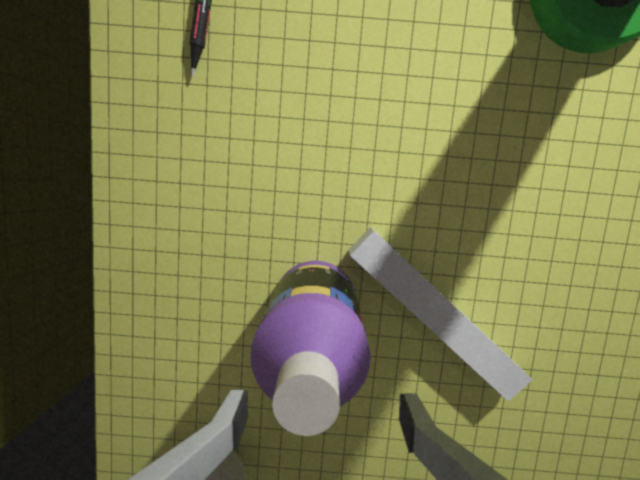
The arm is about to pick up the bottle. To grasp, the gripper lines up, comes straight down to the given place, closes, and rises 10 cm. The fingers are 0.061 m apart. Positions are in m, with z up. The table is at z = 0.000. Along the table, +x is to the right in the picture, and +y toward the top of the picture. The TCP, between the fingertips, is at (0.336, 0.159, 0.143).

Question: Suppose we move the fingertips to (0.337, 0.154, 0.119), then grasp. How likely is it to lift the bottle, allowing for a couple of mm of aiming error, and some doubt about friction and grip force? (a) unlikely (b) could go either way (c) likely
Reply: c

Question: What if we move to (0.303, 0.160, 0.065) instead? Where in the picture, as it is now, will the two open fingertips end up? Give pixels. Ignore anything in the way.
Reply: (219, 326) and (319, 328)

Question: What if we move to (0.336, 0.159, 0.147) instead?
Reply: (246, 409) and (400, 412)
